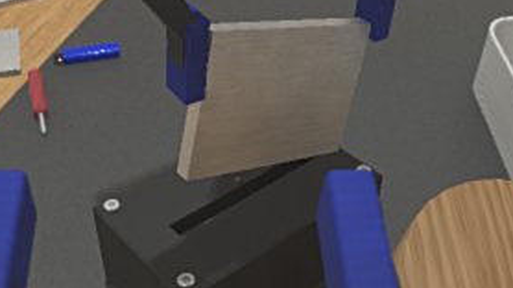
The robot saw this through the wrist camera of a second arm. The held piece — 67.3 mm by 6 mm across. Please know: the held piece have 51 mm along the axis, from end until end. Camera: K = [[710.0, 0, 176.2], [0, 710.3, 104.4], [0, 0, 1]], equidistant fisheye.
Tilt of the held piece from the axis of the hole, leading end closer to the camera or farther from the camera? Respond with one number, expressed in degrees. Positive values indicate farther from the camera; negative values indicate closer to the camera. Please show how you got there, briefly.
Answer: If it were straight, the held piece would be seen about 50° from end-on
It's seen about 62° from end-on
Its rear end leans 62 - 50 = 12° farther from the camera, so its leading end points closer to the camera
Final answer: -12
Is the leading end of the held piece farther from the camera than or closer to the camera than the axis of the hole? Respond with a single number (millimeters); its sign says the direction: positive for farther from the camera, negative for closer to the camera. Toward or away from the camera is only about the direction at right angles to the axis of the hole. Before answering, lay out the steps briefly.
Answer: Leading end at (263, 161), hole at (248, 188)
Gap along the axis ≈ 18.0 mm
Pushed straight in, it lands at (262, 199)
Its miss has a component of 10.5 px closer to the camera
Scale that way ≈ 1.84 px/mm
Offset = 10.5 / 1.84 = 5.7 mm
Final answer: -5.7
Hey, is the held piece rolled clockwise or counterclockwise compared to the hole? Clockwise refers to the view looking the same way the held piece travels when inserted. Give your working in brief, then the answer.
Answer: Across its leading end, its midline runs from (181, 176) to (332, 147)
Matched to the hole, that would run from (186, 181) to (327, 144)
So it's rolled about 5° clockwise
Final answer: Clockwise
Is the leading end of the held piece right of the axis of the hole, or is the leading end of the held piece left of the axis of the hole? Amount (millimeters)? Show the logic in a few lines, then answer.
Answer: Leading end at (263, 161), hole at (248, 188)
Gap along the axis ≈ 18.0 mm
Pushed straight in, it lands at (262, 199)
Its miss has a component of 14.4 px right
Scale that way ≈ 2.72 px/mm
Offset = 14.4 / 2.72 = 5.3 mm
Final answer: Right, 5.3 mm
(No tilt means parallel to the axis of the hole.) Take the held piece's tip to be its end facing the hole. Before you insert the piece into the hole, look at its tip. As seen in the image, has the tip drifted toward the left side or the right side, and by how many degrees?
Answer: The left side, 11 degrees
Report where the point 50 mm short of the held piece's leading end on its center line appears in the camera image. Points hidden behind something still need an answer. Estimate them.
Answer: (294, 26)
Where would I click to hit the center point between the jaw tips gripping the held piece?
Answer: (286, 59)
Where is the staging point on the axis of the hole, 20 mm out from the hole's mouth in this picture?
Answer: (248, 146)
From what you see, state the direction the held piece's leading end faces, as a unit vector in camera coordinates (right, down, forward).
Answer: [-0.15, 0.90, 0.42]
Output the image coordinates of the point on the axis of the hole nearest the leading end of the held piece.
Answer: (248, 150)
